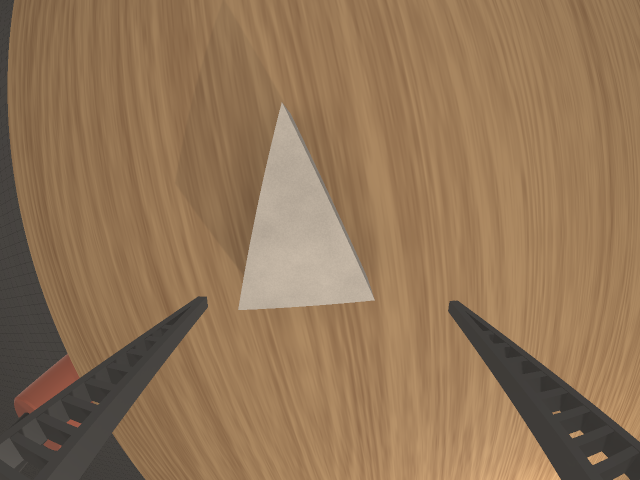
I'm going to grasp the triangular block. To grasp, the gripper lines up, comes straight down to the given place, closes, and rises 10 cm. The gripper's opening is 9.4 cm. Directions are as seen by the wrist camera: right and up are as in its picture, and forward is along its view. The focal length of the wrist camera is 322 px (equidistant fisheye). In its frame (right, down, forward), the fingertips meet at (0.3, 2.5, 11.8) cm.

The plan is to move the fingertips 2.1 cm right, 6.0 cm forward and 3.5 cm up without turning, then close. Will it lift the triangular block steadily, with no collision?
No.
